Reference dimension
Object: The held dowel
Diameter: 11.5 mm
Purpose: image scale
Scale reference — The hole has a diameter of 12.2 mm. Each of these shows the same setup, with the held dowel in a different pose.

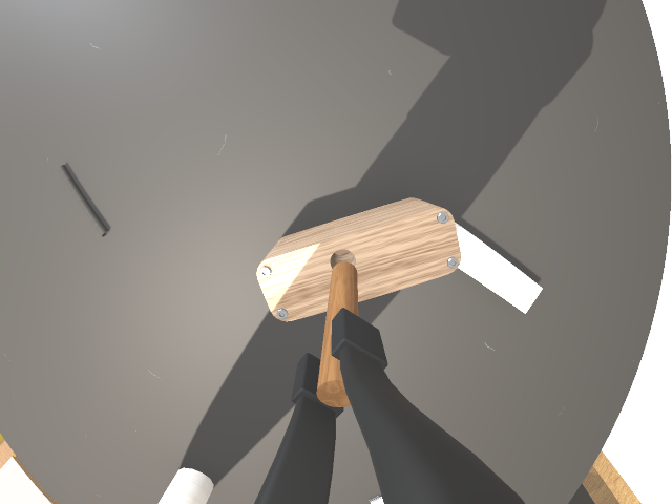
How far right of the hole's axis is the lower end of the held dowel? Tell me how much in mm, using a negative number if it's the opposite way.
0.3
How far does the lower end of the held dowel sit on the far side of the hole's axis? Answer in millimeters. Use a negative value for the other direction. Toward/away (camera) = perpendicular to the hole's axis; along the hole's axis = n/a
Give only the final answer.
2.9
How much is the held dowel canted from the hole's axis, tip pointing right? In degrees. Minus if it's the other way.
3.4

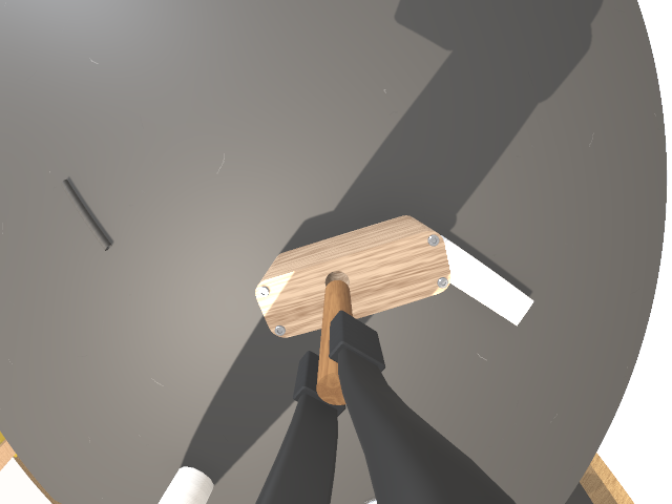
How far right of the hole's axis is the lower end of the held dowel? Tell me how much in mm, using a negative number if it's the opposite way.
0.0
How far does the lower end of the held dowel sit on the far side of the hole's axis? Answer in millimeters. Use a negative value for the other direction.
0.0
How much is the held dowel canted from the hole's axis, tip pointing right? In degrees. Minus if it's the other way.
0.0

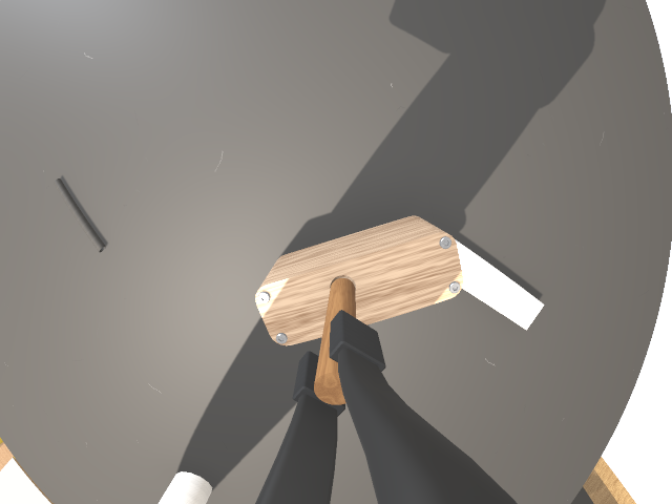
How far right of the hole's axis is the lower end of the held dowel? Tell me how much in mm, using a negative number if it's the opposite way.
-0.1
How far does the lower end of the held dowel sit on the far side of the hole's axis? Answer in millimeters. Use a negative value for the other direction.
0.3
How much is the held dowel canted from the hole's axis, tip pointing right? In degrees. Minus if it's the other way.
2.7

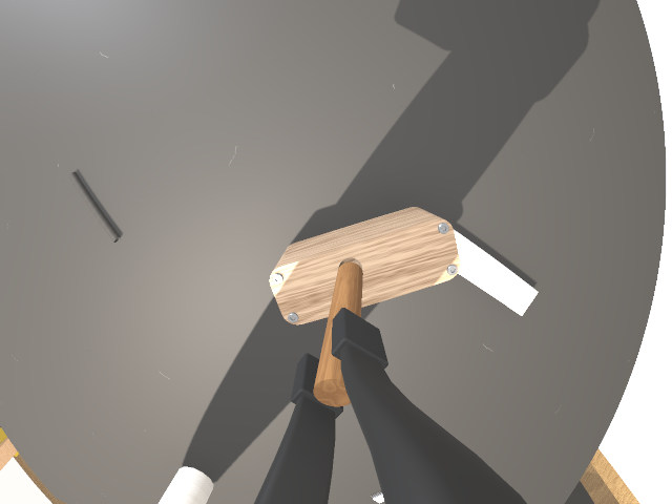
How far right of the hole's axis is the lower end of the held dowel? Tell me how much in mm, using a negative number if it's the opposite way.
-0.4
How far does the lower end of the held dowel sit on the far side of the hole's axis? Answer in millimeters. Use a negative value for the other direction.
-3.9
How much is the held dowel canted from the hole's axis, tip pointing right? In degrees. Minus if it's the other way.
6.8

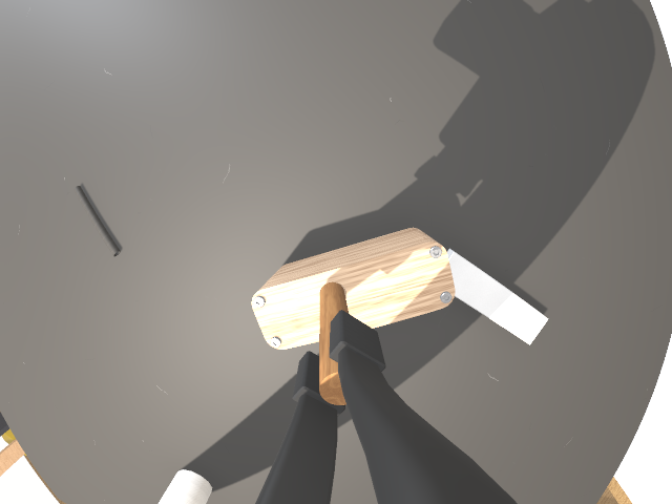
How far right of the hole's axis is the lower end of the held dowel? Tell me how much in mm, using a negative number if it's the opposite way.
-1.0
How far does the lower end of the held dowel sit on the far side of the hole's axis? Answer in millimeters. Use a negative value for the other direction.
-2.0
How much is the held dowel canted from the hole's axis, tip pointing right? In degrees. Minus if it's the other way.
-7.3

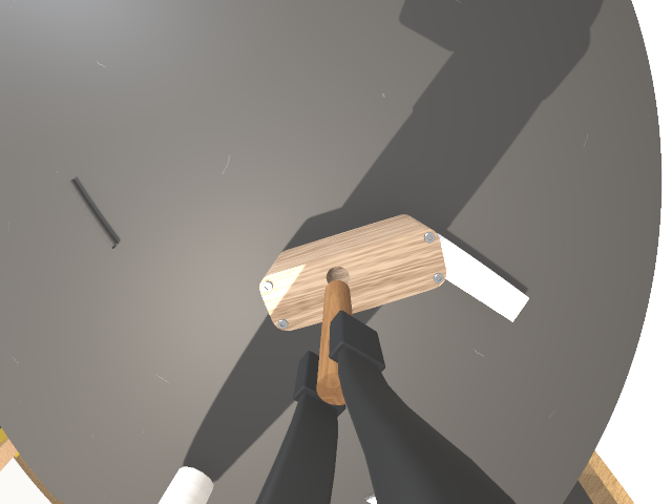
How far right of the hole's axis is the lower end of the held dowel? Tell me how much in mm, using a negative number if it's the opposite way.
-0.3
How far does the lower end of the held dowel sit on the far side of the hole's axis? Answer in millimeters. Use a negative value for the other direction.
-0.1
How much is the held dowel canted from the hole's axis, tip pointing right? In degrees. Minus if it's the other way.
-0.1
